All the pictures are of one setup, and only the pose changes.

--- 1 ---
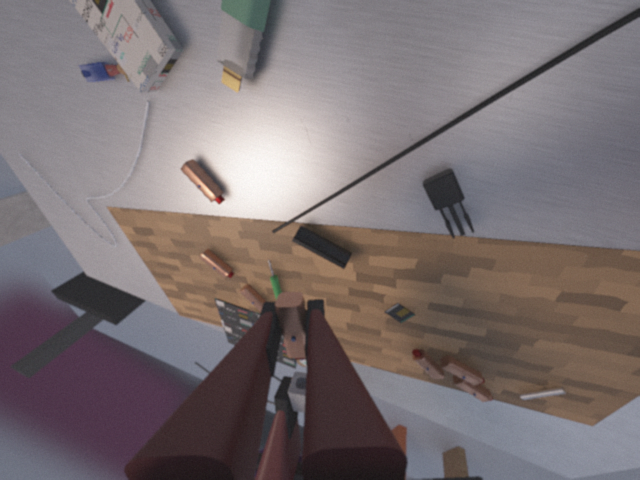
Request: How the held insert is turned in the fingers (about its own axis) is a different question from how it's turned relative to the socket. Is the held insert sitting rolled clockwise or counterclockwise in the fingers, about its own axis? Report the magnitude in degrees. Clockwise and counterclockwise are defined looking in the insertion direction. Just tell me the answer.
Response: clockwise, 5°
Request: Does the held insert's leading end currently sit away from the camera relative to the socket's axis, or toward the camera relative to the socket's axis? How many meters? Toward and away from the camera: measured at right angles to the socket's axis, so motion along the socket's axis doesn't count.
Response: away, 0.002 m
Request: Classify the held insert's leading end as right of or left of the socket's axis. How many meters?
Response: right, 0.003 m
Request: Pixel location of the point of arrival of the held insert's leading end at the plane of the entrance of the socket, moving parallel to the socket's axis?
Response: (306, 379)
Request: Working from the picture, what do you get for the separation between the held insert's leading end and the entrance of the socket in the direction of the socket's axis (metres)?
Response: 0.027 m

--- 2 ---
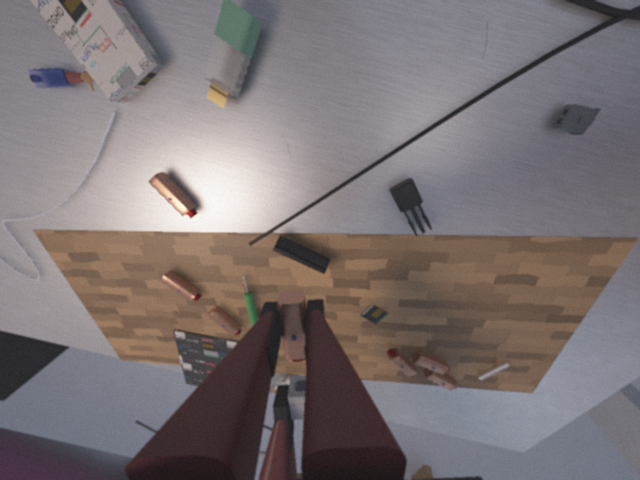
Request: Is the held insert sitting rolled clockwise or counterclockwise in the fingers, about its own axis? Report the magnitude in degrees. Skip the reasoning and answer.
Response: 0°
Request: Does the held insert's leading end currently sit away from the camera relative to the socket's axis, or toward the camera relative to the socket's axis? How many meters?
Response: 0.000 m
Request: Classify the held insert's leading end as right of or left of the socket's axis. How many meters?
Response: 0.000 m
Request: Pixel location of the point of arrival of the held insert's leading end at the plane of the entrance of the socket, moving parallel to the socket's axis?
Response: (301, 385)
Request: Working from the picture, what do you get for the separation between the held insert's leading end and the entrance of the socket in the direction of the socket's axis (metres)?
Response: 0.027 m

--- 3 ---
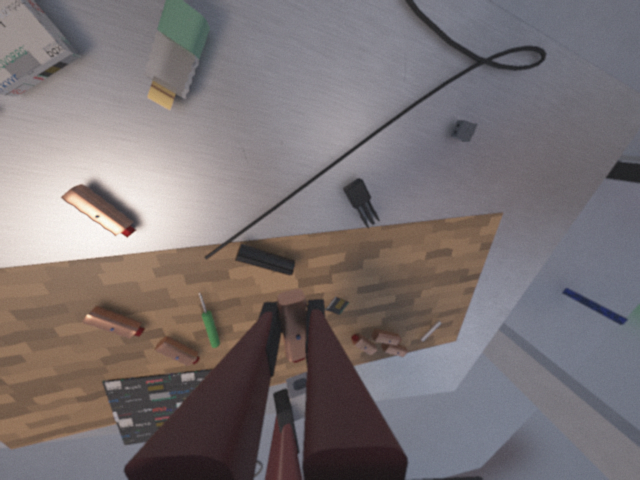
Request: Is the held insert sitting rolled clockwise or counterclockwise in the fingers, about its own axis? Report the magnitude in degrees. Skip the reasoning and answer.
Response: counterclockwise, 20°
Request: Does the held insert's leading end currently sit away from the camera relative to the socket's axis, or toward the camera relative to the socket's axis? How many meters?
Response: toward, 0.003 m
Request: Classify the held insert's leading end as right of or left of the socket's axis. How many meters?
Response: right, 0.001 m
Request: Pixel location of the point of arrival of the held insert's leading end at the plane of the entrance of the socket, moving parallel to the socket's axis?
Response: (302, 387)
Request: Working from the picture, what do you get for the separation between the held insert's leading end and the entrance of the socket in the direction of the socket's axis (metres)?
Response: 0.028 m

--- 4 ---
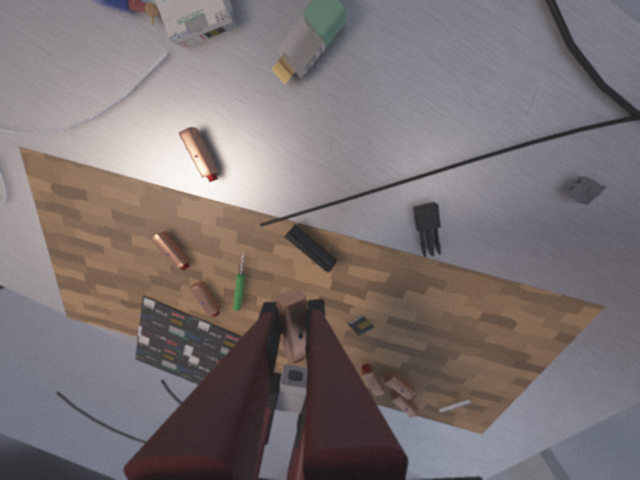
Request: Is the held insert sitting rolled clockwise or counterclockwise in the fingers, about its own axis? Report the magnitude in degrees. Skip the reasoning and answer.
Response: counterclockwise, 31°
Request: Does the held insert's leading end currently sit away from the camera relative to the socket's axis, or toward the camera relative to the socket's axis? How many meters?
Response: away, 0.001 m
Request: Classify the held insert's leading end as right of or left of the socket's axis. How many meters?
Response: left, 0.001 m
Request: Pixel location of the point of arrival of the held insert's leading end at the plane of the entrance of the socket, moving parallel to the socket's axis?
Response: (294, 374)
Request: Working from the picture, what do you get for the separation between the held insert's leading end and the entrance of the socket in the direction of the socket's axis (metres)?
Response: 0.015 m

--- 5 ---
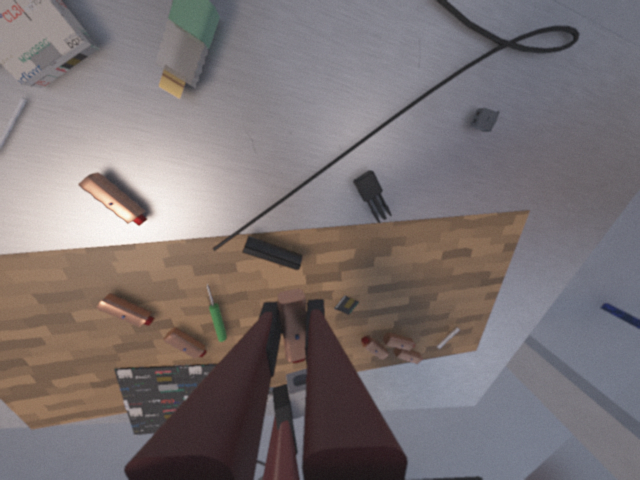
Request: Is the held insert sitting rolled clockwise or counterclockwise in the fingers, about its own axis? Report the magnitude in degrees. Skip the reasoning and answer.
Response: counterclockwise, 15°
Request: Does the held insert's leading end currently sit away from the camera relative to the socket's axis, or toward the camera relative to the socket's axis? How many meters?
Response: 0.000 m
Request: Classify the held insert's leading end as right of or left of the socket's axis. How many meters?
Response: 0.000 m
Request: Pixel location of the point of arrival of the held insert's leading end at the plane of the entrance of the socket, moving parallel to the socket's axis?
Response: (301, 379)
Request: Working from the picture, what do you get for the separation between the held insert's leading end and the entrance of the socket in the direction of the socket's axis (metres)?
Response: 0.018 m

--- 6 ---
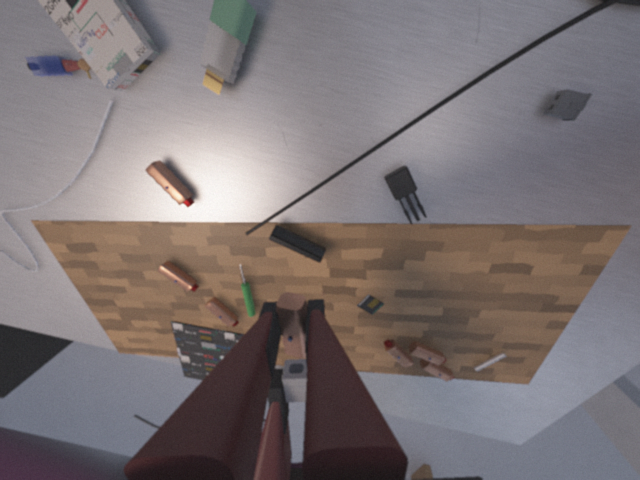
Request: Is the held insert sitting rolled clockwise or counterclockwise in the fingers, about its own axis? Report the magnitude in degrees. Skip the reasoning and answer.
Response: clockwise, 18°
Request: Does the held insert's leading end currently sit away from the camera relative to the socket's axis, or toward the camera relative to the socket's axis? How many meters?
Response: toward, 0.002 m
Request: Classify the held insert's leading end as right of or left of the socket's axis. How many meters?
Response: right, 0.003 m
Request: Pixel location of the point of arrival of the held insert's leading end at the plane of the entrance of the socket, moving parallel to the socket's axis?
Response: (300, 370)
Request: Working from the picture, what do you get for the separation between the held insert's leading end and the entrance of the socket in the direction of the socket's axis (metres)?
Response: 0.016 m
